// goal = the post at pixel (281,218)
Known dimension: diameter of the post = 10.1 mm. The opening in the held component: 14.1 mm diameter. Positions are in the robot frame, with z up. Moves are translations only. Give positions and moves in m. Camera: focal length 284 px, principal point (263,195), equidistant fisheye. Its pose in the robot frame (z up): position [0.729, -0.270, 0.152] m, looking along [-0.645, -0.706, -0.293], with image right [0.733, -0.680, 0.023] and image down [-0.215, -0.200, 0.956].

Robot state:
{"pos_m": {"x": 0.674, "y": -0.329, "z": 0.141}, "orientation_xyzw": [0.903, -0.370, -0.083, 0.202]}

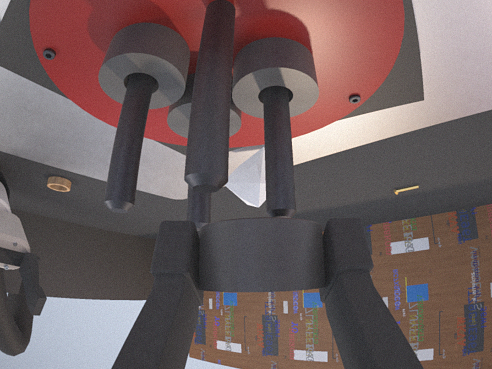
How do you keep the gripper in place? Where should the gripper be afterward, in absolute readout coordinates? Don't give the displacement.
{"x": 0.674, "y": -0.329, "z": 0.141}
